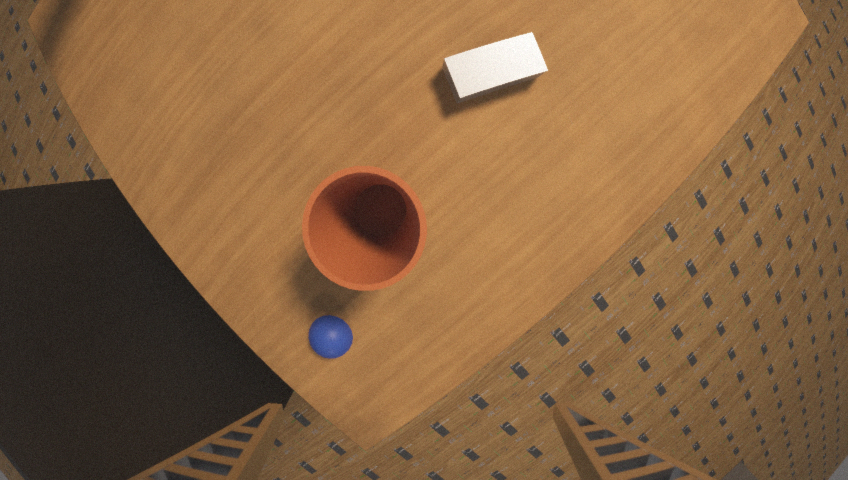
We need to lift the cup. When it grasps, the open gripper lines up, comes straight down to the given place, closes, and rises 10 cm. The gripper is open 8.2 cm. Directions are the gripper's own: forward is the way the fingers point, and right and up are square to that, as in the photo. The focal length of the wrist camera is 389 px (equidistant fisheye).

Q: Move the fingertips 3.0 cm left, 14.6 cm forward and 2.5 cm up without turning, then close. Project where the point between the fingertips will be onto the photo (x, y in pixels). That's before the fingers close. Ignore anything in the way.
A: (370, 240)

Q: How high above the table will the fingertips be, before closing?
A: 6.3 cm

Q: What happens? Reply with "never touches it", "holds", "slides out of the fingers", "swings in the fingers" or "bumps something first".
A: holds
